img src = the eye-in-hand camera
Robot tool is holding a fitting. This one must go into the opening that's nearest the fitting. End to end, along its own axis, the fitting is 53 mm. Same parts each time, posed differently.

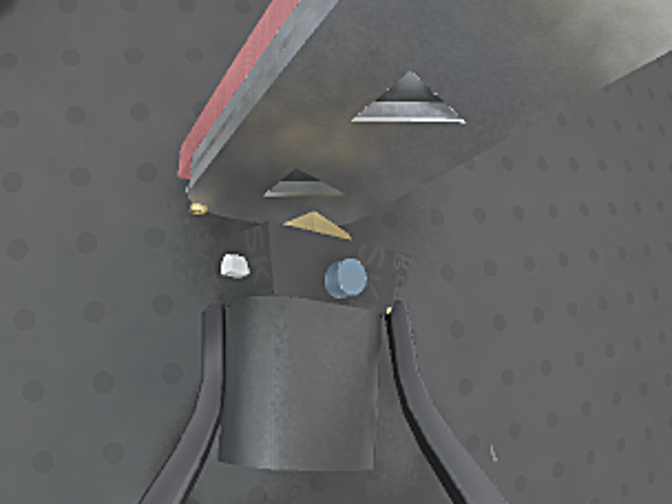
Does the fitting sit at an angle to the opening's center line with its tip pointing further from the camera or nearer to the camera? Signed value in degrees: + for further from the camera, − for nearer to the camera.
0
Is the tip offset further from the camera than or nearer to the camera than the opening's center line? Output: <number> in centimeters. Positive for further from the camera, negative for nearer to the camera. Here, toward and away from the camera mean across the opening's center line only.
-0.6
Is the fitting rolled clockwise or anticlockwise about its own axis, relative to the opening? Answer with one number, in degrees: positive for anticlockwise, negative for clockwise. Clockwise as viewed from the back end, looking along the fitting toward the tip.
-10
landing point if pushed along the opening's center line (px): (313, 179)

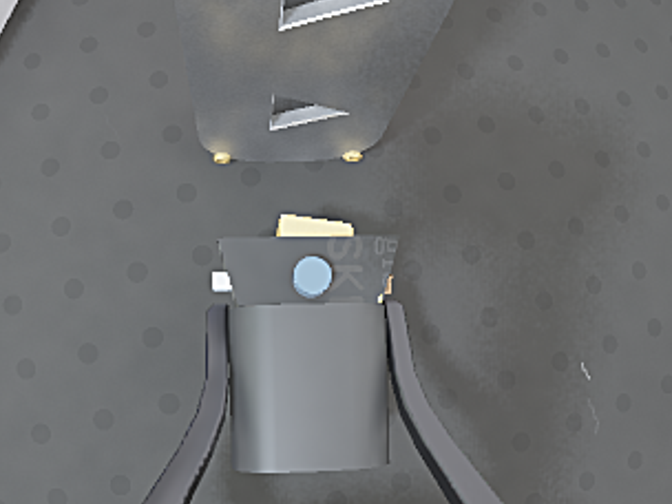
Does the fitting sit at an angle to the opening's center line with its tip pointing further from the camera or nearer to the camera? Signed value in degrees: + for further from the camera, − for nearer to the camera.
0
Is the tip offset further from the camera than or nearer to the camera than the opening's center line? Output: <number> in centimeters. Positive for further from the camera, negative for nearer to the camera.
0.0
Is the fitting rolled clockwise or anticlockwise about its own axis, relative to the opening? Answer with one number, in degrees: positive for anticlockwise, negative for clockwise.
0
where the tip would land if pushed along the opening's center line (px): (296, 113)

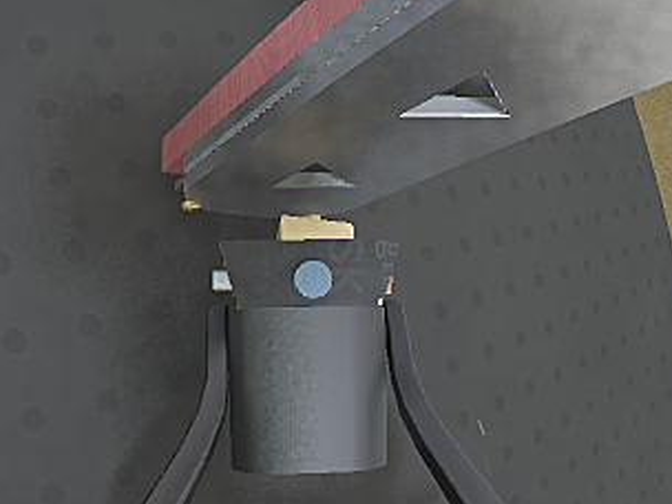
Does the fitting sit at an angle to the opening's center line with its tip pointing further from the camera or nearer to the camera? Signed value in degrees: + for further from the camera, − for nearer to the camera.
-3
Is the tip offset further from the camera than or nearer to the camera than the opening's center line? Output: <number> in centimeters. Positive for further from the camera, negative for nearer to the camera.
-0.1
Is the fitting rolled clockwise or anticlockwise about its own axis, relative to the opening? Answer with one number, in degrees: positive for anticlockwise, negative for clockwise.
27
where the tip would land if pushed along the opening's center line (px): (301, 179)

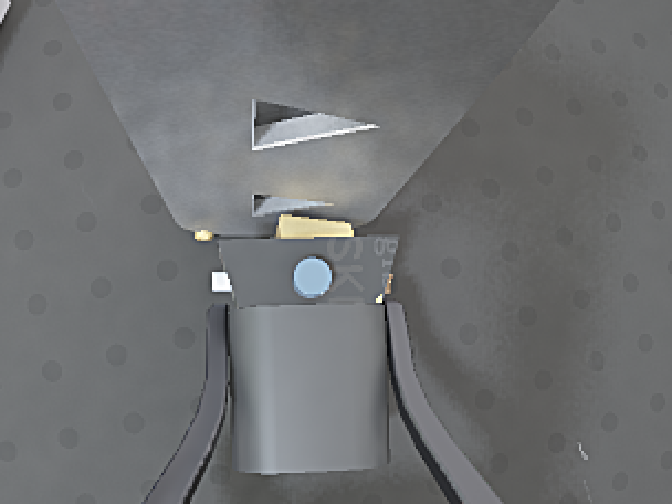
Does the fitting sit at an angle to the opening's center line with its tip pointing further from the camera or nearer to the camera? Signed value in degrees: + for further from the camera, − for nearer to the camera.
1
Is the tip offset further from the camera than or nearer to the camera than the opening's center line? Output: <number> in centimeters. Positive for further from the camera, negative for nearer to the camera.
0.7
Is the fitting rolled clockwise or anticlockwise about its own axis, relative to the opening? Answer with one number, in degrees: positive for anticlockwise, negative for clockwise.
-1
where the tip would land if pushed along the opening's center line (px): (301, 211)

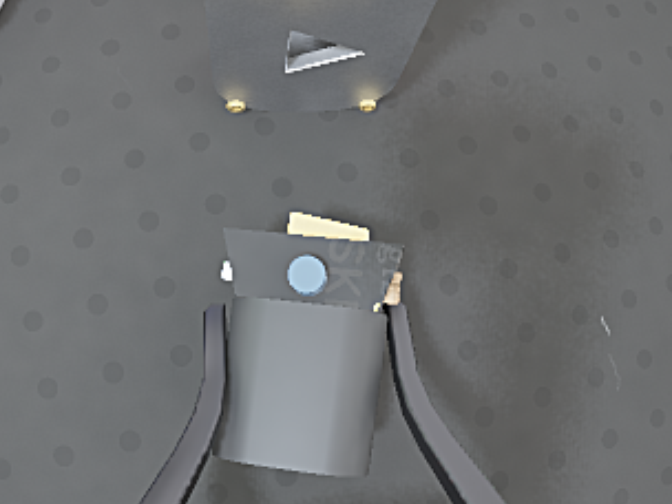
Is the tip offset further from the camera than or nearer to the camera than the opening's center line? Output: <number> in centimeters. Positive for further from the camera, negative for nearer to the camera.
0.6
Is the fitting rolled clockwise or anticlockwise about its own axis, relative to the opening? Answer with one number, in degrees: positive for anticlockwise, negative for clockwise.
11
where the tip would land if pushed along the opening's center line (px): (310, 65)
